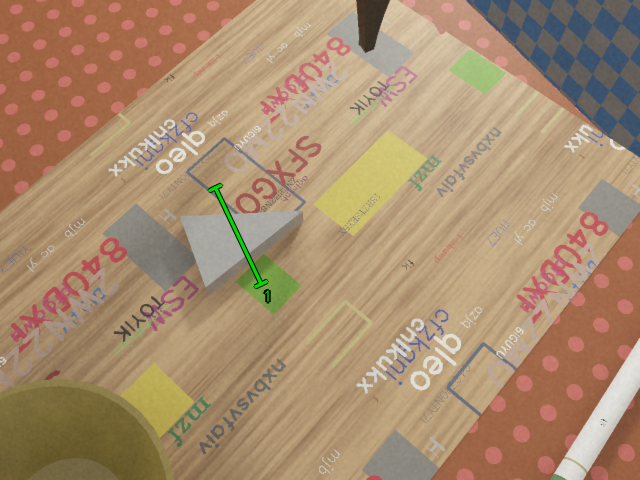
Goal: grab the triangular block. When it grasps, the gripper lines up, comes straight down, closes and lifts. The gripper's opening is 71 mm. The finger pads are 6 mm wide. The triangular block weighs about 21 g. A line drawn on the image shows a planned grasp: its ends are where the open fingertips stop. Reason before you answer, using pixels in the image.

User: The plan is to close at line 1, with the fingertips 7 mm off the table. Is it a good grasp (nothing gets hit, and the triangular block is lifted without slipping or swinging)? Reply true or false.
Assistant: Open fingertips: [215, 187] and [261, 284]
Way in: clear.
The fingers overlap it by 7 mm from their tips.
Width at the pads: 30 mm
Once gripped, the pads press on it about 20° from head-on.
Weight: about 21 g
Center of mass: [231, 242], 5 mm horizontally from the middle of where it's gripped
The pads can hold that.
Answer: true
